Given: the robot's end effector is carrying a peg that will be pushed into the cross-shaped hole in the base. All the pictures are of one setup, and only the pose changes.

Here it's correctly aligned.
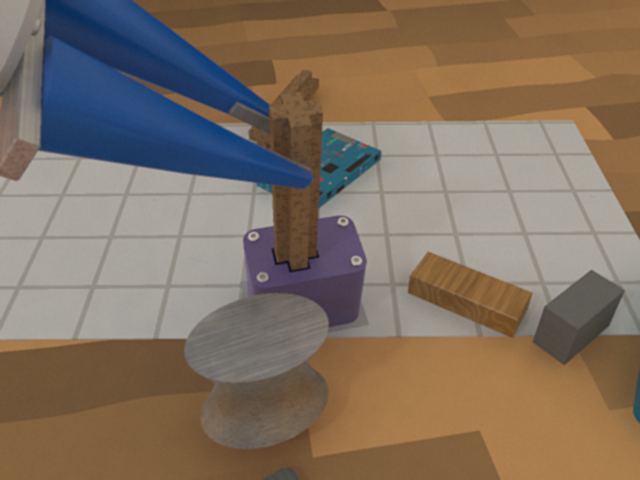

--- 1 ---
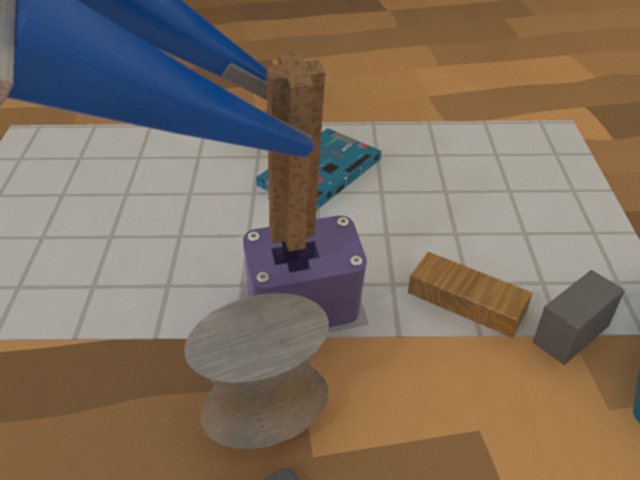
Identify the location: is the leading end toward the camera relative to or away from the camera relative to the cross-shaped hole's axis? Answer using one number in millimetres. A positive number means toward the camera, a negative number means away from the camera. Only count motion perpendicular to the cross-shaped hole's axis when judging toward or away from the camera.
+5.0
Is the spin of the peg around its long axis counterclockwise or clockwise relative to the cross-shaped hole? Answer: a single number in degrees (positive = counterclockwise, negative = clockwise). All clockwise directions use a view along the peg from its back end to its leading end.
+2
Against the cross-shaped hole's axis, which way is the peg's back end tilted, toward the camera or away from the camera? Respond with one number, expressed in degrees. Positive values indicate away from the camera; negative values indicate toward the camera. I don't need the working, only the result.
+1
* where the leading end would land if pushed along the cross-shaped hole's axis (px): (291, 261)
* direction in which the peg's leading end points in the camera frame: [-0.05, 0.63, 0.78]

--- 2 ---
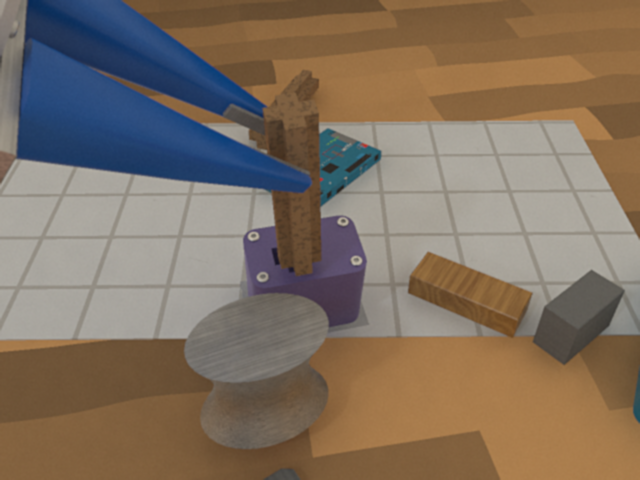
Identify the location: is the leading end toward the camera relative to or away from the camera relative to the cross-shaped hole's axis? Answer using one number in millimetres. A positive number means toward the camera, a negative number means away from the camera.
+7.7
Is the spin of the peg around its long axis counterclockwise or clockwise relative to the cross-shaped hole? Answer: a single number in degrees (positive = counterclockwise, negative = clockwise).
0
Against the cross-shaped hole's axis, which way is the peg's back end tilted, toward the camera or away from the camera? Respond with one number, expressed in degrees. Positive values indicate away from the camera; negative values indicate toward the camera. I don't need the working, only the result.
0
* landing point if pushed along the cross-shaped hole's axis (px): (299, 266)
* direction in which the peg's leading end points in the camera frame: [0.01, 0.62, 0.78]

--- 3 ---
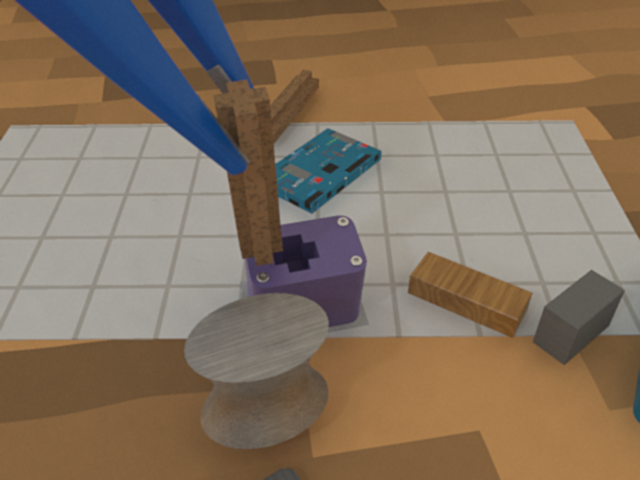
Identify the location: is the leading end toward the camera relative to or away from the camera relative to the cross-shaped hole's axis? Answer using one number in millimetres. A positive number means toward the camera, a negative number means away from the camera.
+3.2
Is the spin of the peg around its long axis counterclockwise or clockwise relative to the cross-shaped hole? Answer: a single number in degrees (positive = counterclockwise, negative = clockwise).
+1
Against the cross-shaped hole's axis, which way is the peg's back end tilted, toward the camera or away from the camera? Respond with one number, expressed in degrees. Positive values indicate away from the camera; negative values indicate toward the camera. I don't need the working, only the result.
0
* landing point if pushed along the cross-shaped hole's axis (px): (261, 259)
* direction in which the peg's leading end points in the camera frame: [0.01, 0.62, 0.78]

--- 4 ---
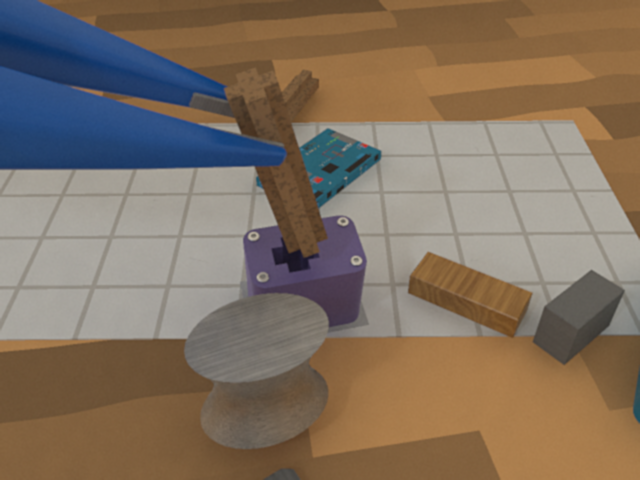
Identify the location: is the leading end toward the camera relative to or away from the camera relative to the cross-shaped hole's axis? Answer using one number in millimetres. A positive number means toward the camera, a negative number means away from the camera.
+3.0
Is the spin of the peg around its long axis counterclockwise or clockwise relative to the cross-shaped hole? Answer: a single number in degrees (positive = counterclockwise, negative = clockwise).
+3
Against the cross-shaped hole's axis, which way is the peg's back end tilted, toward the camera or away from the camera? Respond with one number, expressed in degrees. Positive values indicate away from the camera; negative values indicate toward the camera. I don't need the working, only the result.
+2
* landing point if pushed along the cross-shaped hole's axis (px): (305, 258)
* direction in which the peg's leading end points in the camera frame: [0.21, 0.63, 0.75]

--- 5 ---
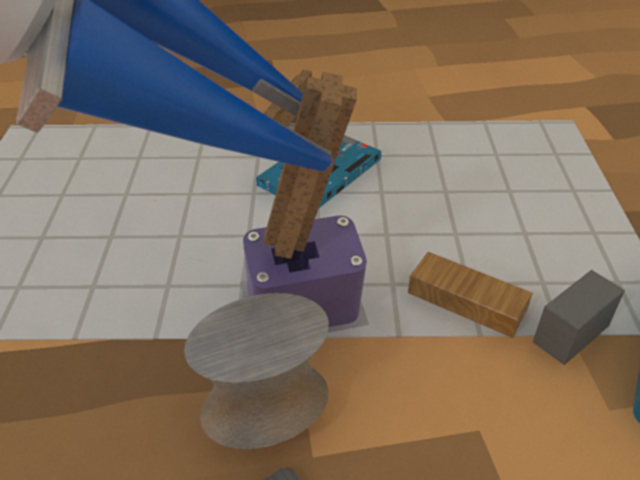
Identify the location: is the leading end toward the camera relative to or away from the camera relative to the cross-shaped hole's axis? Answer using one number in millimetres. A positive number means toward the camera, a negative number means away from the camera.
-1.3
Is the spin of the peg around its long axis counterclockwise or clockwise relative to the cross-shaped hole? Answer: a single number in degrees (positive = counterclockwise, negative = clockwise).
-16
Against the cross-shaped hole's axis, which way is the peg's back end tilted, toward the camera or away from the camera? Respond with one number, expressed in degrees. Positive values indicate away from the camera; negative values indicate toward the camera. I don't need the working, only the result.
+3
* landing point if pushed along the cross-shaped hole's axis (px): (284, 250)
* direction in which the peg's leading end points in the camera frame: [-0.24, 0.65, 0.72]

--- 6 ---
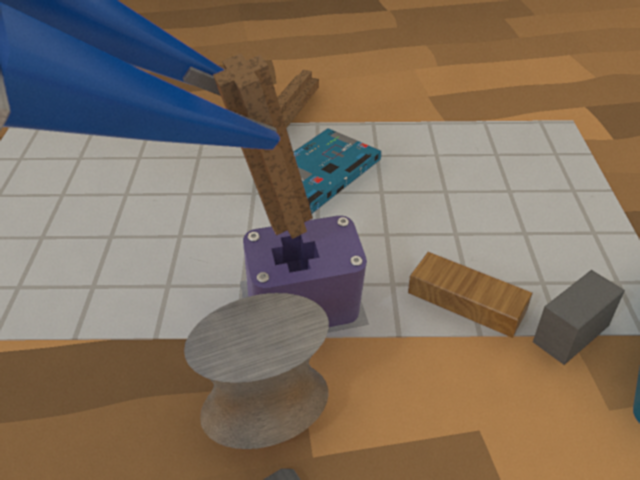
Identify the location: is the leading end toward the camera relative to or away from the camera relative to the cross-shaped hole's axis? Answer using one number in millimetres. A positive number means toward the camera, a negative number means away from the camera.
-7.4
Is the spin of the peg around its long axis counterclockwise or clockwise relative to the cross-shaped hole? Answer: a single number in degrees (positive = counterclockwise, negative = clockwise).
+11
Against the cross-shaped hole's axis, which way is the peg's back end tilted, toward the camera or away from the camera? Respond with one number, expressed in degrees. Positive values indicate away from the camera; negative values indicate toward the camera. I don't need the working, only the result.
-1
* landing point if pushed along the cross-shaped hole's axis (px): (291, 240)
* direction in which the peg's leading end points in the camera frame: [0.18, 0.60, 0.78]

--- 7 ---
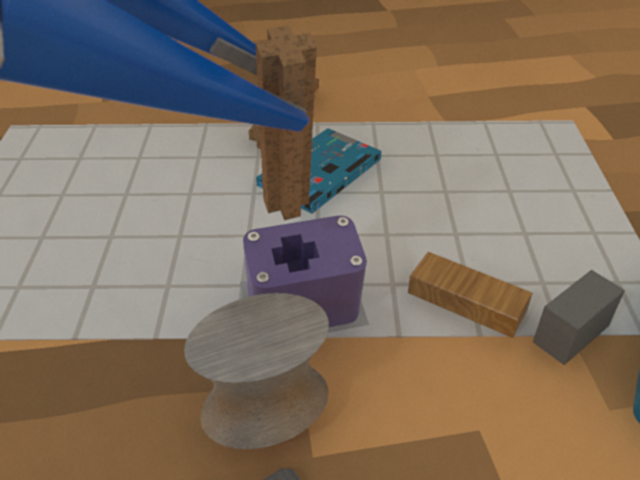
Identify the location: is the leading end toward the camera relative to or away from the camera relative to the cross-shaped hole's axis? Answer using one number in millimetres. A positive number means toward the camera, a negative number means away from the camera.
-6.0
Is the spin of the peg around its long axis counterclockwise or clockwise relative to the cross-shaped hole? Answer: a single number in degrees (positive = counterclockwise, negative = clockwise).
+5
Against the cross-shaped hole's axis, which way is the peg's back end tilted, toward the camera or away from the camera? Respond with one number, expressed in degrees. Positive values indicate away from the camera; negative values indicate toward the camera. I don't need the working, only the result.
-5
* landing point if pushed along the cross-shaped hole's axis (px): (286, 243)
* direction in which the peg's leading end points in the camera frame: [-0.04, 0.54, 0.84]
